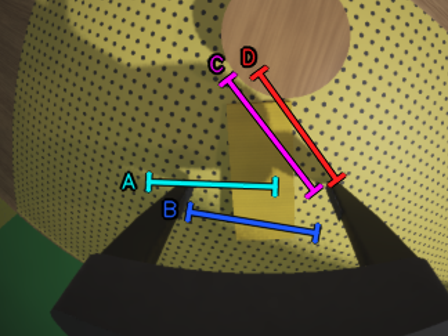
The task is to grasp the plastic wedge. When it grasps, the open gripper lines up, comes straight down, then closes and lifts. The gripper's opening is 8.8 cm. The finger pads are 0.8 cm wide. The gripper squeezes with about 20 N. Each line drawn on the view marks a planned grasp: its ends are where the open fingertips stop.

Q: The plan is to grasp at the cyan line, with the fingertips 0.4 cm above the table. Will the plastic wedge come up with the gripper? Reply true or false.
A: false
